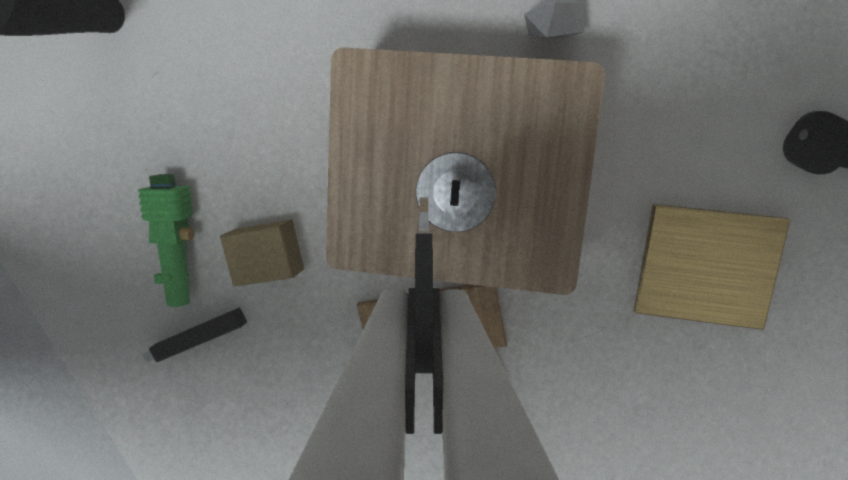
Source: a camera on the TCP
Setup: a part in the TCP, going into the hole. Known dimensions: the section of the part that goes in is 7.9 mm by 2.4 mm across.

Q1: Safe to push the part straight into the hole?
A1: Not yet. Tilt the part's back end 8.9° left and 16.4° up in the image, pivoting on its tip. Twist it 2.5° clockwise, as seen from its back end. Move the part 6.3 mm right and 1.2 mm down in the image. Then guide it straight in.
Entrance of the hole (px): (455, 193)
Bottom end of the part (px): (423, 200)
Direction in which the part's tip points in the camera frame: [0.00, -0.50, 0.87]
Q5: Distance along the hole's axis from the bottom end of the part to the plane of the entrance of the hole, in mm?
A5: Hard to tell from nearly end-on: roughly 8 to 27 mm. A look from the side would help.
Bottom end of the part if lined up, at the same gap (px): (446, 205)
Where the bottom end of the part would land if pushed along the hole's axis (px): (435, 188)
